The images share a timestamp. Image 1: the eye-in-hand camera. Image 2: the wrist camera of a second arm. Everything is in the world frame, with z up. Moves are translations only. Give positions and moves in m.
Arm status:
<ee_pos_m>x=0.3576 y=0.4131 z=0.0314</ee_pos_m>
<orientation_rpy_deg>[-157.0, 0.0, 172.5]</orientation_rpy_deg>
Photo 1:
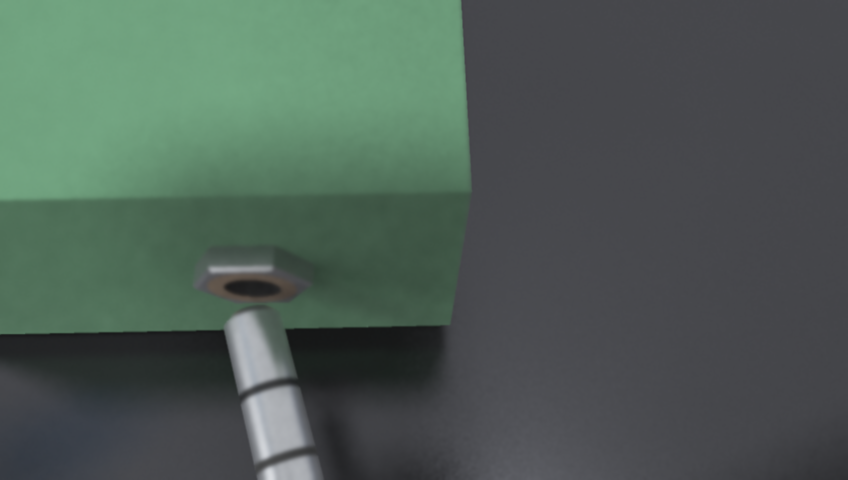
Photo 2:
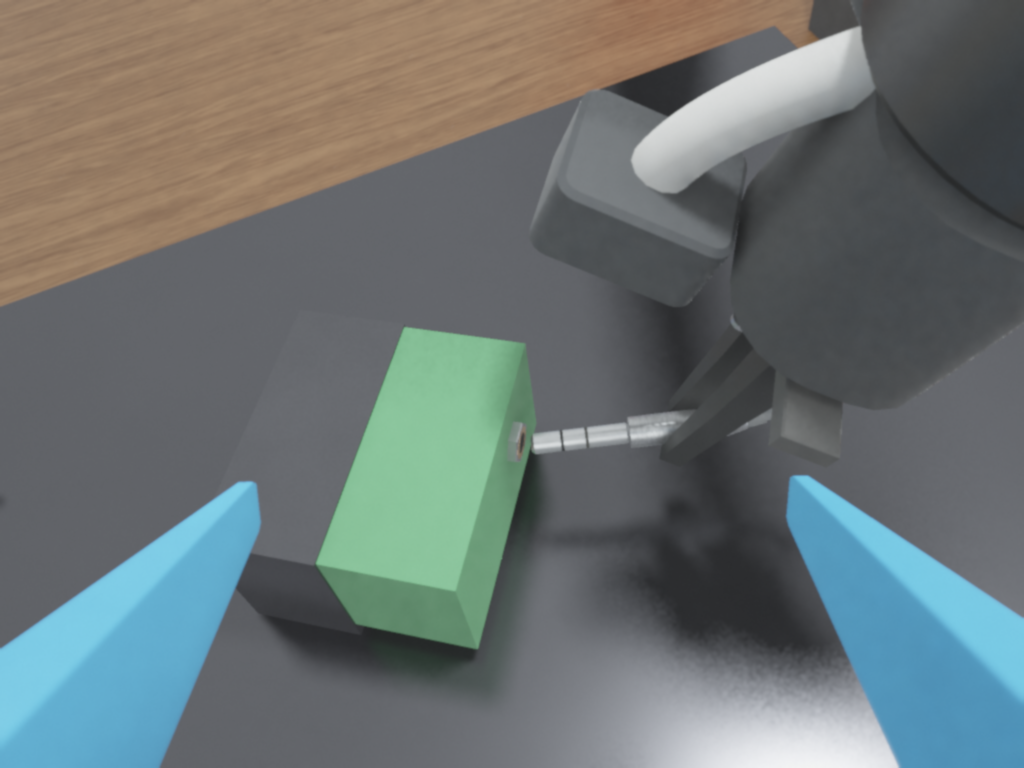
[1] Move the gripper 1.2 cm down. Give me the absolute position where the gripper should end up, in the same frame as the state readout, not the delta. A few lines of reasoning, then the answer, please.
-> Now at x=0.3576 y=0.4131 z=0.0314
Move by x=0.0000 y=0.0000 z=-0.0120
x: 0.3576 + 0.0000 = 0.3576
y: 0.4131 + 0.0000 = 0.4131
z: 0.0314 - 0.0120 = 0.0194
Final answer: x=0.3576 y=0.4131 z=0.0194
